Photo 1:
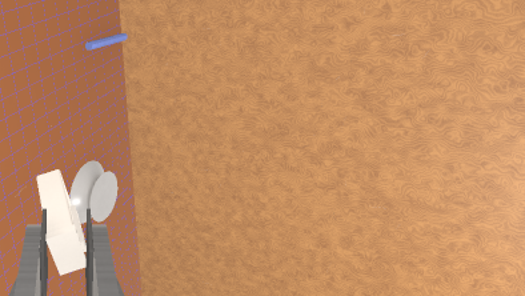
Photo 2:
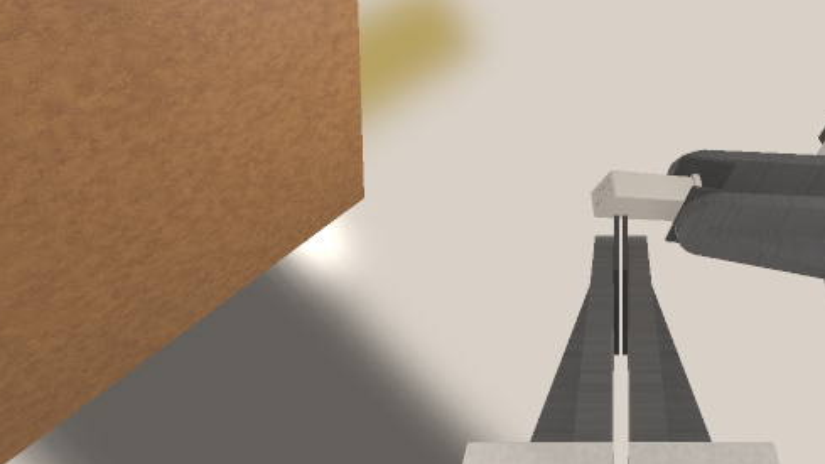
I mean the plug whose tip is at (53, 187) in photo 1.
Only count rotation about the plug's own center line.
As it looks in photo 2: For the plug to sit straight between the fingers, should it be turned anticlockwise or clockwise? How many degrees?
Anticlockwise, 15 degrees
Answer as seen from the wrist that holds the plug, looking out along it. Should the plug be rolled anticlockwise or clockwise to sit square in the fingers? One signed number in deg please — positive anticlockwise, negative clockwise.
-15
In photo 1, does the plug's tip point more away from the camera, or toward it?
Away
